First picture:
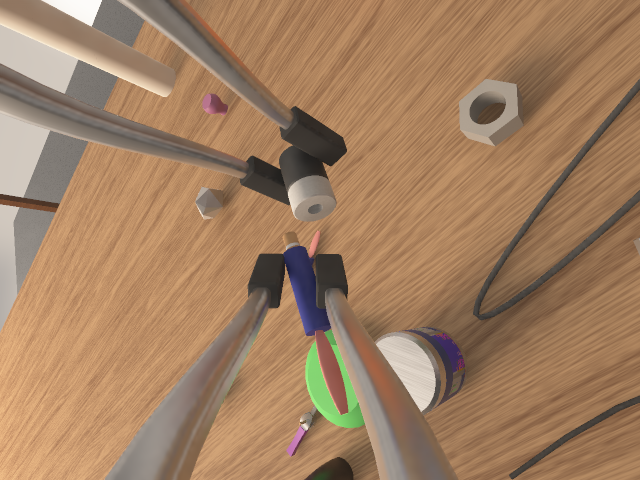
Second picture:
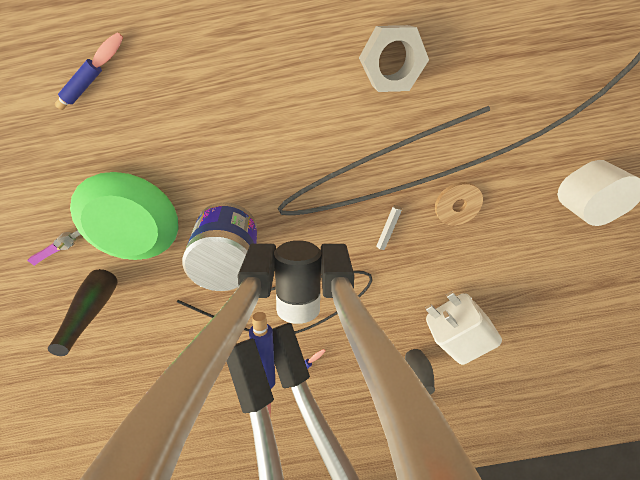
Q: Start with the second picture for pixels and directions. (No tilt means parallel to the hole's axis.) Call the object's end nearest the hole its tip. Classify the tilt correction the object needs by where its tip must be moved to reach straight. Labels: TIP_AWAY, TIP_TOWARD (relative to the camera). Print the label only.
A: TIP_AWAY
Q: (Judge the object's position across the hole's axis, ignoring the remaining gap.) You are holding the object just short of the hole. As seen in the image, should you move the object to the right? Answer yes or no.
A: Yes
